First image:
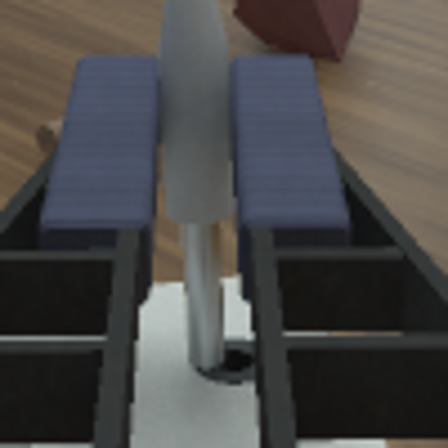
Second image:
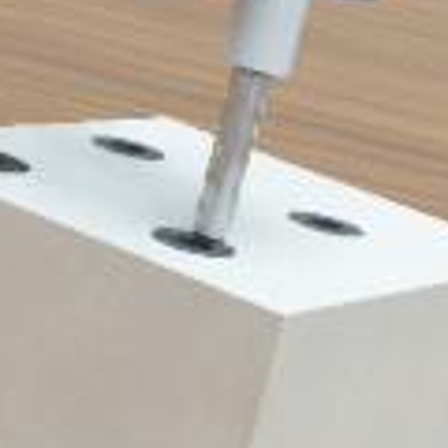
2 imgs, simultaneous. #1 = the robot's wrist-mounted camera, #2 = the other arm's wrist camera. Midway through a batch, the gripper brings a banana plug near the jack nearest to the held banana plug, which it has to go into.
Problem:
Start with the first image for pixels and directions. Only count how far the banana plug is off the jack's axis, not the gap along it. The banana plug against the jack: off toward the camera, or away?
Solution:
toward the camera
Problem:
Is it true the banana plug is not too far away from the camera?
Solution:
Yes
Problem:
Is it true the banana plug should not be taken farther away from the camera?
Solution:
No
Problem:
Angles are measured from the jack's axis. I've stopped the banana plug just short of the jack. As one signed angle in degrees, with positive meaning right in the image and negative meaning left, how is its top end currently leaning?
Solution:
-2°
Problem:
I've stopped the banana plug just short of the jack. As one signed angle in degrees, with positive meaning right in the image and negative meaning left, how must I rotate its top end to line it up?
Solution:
2°
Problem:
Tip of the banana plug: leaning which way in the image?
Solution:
Right
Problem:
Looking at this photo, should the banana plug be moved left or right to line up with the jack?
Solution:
It should be moved right.
